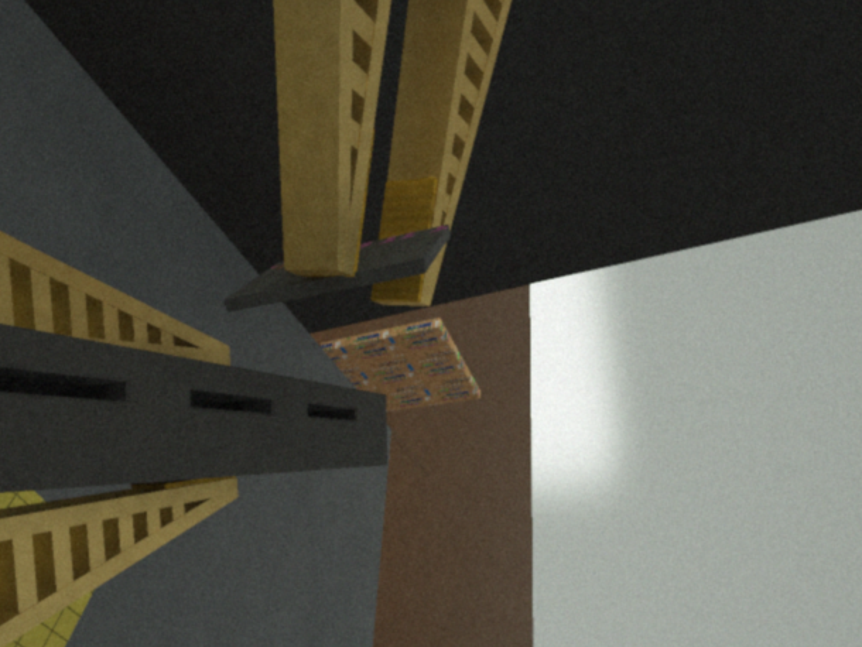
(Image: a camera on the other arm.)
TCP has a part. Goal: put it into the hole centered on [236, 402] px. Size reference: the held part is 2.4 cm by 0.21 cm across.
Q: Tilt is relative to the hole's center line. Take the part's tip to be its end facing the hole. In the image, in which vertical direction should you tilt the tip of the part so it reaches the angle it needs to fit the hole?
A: Up

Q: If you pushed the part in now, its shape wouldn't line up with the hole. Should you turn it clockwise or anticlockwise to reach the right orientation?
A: Turn it clockwise.

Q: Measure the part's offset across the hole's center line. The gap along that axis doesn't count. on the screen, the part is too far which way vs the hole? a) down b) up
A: b

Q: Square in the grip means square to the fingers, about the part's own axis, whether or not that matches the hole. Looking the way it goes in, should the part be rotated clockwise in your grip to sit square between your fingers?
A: Yes

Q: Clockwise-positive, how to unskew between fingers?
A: +28°

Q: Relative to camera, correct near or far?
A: Near

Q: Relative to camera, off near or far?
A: Far

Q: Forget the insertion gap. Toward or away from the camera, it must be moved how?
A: Toward the camera

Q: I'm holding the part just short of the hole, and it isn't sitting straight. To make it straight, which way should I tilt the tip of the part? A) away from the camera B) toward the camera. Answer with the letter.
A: A

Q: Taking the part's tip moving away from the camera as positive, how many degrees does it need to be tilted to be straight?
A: 6°
